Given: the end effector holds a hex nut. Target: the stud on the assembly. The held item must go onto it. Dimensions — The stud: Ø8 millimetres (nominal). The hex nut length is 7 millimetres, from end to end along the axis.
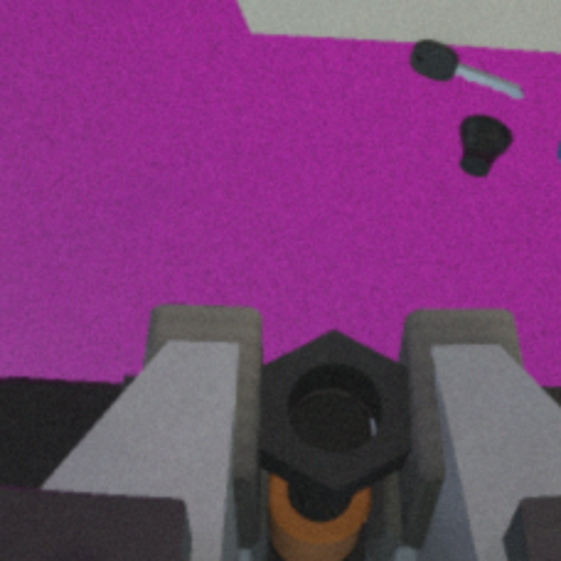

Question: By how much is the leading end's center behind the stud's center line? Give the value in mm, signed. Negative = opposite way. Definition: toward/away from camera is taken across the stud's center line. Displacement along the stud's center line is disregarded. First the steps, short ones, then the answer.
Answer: Leading end at [330, 430], stud at [331, 430]
Gap along the axis ≈ 0.2 mm
Pushed straight on, it lands at [330, 431]
Its miss has a component of 0.6 px toward the viewer
Scale that way ≈ 10.22 px/mm
Offset = 0.6 / 10.22 = 0.1 mm
So: -0.1
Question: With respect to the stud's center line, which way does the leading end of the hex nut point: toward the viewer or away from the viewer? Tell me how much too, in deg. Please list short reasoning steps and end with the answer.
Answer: If it were straight, the hex nut would be seen about 17° from end-on
It's seen about 17° from end-on
Its tail end leans 17 - 17 = 0°
So: 0 deg
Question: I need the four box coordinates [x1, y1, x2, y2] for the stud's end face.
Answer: [289, 392, 372, 469]
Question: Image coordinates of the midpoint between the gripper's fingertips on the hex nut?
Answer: [330, 354]
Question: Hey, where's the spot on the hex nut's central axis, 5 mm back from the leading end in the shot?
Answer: [333, 413]
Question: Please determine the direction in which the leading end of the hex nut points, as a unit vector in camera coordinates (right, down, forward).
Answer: [-0.05, 0.58, 0.82]
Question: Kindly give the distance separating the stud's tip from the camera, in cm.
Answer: 8.4 cm
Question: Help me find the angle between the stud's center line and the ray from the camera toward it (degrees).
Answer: 17
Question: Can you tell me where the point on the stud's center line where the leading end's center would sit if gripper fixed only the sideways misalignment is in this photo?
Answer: [331, 430]
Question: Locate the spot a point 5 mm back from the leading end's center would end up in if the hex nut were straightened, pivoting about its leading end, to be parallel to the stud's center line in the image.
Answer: [333, 413]
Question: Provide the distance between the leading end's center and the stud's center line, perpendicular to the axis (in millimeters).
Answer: 0.1
